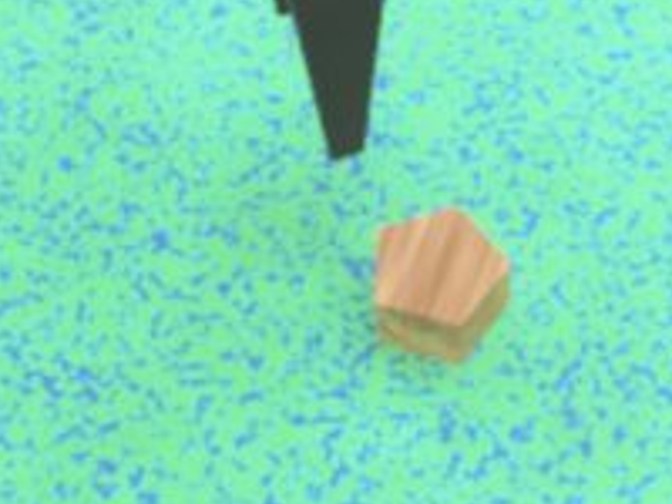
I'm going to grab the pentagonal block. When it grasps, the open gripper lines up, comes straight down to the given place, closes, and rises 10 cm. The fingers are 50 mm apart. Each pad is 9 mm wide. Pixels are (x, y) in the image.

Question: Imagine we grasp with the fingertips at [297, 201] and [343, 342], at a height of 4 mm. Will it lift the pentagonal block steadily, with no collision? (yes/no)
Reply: no
